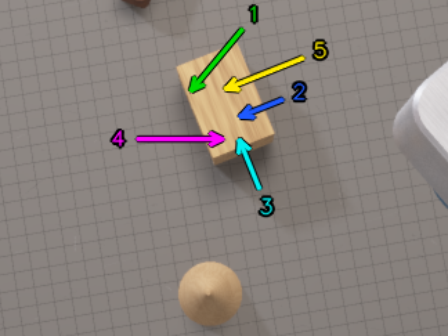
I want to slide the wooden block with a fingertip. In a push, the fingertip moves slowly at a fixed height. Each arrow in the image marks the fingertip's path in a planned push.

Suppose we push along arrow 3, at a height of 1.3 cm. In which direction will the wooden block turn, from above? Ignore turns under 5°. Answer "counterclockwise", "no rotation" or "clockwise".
no rotation
